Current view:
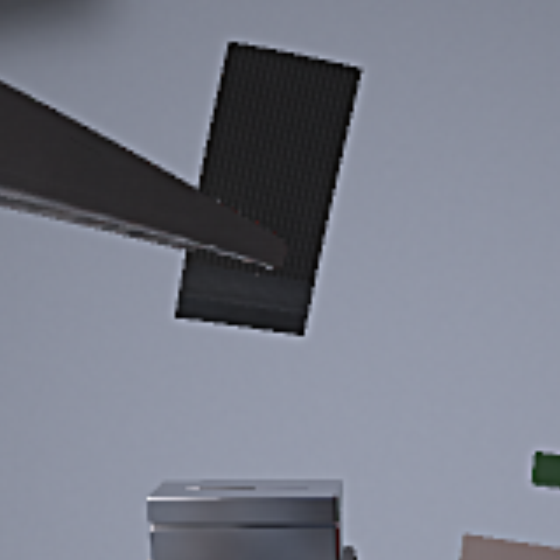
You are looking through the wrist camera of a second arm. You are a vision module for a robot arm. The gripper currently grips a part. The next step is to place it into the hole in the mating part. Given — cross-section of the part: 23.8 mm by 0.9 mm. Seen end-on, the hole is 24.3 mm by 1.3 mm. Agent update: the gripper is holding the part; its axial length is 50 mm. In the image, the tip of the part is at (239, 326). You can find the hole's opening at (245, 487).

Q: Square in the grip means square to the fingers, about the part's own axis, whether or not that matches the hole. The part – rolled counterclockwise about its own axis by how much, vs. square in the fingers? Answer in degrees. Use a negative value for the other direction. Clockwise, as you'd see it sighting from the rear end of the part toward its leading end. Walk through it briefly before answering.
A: Across its leading end, its midline runs from (175, 317) to (302, 335)
Square in the fingers, that would run from (182, 323) to (293, 329)
So it's rolled about 25° clockwise
Answer: -25
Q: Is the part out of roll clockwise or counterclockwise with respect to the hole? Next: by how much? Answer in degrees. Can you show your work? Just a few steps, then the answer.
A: Across its leading end, its midline runs from (175, 317) to (302, 335)
Matched to the hole, that would run from (177, 314) to (303, 338)
So it's rolled about 15° counterclockwise
Answer: counterclockwise, 15°
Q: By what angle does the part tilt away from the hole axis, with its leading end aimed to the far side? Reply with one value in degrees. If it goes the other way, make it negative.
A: 7
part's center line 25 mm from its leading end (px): (266, 190)
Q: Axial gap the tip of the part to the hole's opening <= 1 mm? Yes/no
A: no
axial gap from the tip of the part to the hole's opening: 31.5 mm
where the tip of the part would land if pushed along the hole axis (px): (246, 494)
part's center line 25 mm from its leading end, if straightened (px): (237, 189)
